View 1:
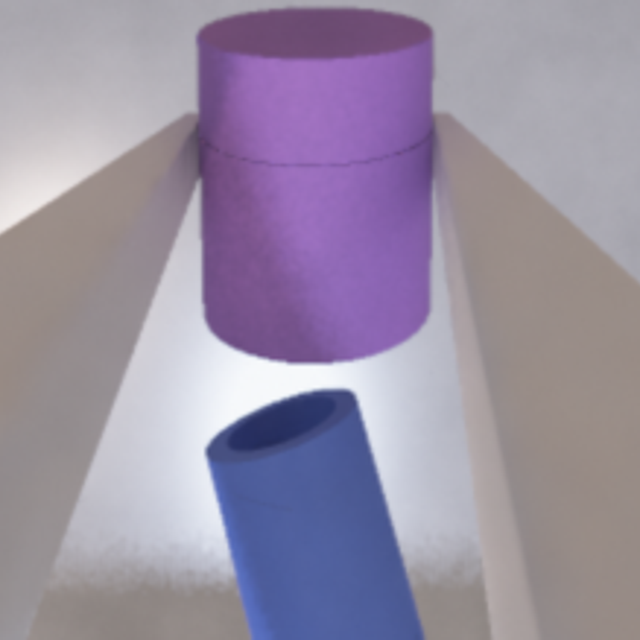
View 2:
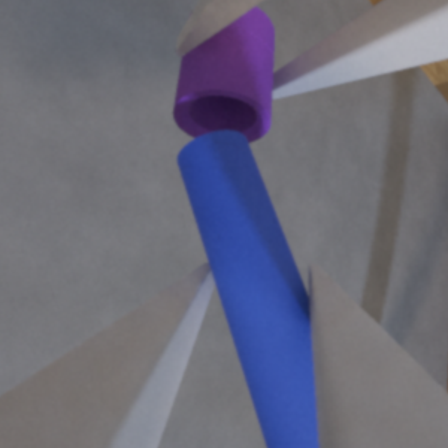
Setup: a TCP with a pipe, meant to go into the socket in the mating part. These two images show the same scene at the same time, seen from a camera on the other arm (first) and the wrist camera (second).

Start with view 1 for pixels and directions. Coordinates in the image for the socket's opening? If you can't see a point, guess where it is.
(317, 300)
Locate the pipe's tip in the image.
(281, 422)
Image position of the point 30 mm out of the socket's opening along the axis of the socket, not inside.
(319, 508)
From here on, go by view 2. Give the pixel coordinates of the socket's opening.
(222, 120)
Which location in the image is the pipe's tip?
(213, 152)
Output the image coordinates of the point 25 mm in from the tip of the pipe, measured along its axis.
(240, 230)
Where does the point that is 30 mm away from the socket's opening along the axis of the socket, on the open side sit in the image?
(213, 208)
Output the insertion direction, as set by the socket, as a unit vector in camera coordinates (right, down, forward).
[0.01, -0.89, 0.46]
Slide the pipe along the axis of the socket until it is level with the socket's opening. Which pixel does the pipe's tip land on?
(217, 109)
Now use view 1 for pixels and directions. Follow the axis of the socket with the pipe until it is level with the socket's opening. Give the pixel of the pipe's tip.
(280, 314)
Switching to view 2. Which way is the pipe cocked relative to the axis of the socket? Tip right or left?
Left
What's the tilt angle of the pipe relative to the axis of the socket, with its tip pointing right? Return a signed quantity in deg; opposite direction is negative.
-22
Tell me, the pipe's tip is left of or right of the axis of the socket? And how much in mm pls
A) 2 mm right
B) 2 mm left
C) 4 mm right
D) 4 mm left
B
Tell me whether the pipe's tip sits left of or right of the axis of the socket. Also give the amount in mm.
2 mm left
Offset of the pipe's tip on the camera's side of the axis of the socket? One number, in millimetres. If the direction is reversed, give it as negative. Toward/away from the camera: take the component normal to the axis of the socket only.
6
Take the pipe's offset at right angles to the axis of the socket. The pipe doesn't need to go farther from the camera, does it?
Yes, it does.
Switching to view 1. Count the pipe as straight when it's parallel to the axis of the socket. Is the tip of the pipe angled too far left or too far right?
Too far left
